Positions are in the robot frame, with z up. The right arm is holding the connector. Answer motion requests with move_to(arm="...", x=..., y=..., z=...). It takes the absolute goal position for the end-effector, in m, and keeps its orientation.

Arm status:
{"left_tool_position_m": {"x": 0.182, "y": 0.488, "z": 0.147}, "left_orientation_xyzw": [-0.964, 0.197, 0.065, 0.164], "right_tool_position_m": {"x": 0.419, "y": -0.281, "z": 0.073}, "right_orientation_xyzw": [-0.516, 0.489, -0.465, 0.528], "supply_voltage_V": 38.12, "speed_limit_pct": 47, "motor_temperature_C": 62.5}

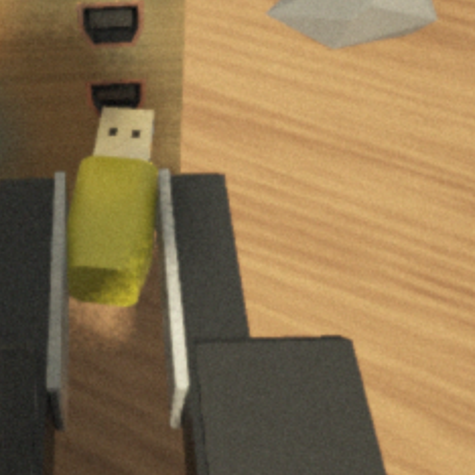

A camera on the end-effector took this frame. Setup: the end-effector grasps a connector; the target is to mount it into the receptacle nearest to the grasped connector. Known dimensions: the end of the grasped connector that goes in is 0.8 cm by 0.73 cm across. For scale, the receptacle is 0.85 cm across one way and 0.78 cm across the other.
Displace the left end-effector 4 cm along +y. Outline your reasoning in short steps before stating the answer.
Now at {"x": 0.182, "y": 0.488, "z": 0.147}
Move by {"x": 0.000, "y": 0.040, "z": 0.000}
x: 0.182 + 0.000 = 0.182
y: 0.488 + 0.040 = 0.528
z: 0.147 + 0.000 = 0.147
Final answer: move_to(arm="left", x=0.182, y=0.528, z=0.147)
